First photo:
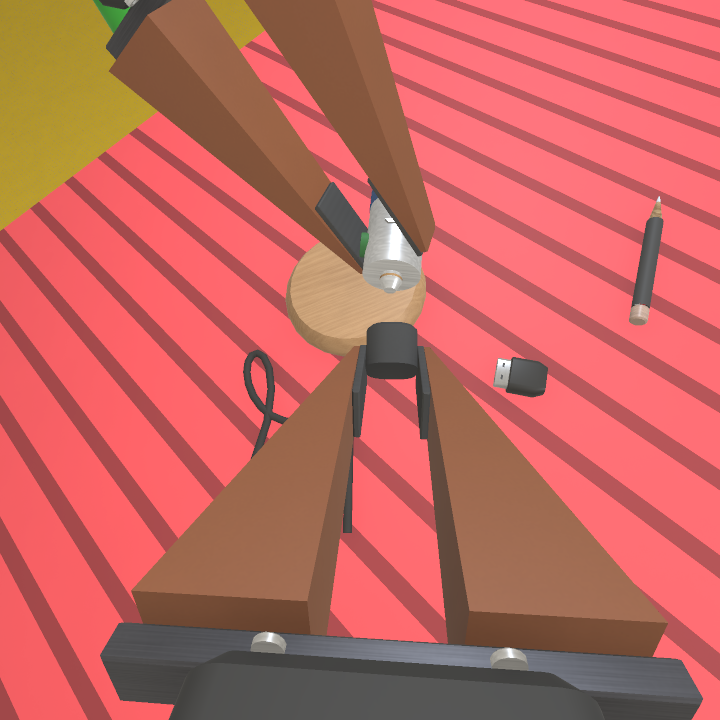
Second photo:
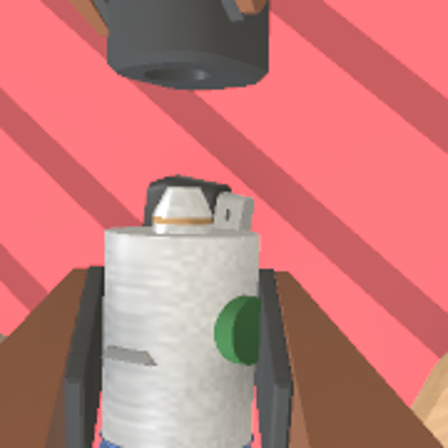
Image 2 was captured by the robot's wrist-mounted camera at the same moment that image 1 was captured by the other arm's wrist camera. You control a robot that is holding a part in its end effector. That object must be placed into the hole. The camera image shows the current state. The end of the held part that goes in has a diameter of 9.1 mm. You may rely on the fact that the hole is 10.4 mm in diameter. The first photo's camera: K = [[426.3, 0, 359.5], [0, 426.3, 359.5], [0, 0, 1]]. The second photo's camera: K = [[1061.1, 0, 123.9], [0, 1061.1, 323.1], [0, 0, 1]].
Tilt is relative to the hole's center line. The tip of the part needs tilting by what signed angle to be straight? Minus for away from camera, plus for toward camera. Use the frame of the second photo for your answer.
-6.0°
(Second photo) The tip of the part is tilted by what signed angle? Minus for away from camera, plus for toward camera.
+6.0°
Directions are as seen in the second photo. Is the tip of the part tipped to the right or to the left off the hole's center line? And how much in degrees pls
0.4 degrees right
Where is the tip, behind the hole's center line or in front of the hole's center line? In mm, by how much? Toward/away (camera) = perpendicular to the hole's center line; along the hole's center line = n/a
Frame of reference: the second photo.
0.8 mm in front
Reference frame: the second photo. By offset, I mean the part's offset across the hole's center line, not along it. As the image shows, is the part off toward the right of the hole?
Yes
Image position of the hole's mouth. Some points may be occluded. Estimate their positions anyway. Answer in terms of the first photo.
(393, 330)
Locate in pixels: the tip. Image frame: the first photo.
(389, 290)
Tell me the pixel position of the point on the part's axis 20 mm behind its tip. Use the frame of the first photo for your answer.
(393, 248)
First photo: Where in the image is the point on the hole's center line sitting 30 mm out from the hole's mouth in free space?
(394, 261)
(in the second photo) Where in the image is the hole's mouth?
(176, 75)
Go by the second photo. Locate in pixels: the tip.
(183, 187)
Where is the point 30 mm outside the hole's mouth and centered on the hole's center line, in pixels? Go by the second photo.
(171, 272)
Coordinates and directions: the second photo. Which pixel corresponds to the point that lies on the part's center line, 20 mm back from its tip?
(179, 317)
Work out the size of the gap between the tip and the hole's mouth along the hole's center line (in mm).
17.1
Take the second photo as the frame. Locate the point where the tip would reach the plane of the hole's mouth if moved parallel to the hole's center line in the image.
(186, 74)
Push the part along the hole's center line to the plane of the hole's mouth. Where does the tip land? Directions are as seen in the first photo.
(389, 330)
